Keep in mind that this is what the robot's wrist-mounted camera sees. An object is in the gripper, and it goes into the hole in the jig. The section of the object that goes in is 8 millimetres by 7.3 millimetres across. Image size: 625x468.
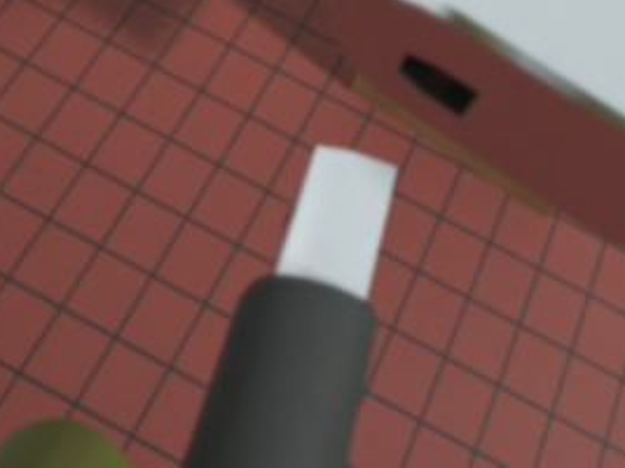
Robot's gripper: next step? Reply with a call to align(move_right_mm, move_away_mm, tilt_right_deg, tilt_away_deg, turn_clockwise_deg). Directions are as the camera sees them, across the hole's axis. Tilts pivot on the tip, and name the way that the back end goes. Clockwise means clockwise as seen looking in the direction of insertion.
align(2.9, -2.8, -16, 12, -7)
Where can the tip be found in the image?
[347, 167]
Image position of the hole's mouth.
[435, 84]
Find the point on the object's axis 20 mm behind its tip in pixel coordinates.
[276, 415]
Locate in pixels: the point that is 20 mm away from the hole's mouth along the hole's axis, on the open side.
[315, 281]
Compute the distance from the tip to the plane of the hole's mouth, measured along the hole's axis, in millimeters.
10 mm
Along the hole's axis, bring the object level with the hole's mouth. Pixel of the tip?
[405, 76]
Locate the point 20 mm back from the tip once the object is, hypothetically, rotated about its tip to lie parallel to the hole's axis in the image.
[207, 386]
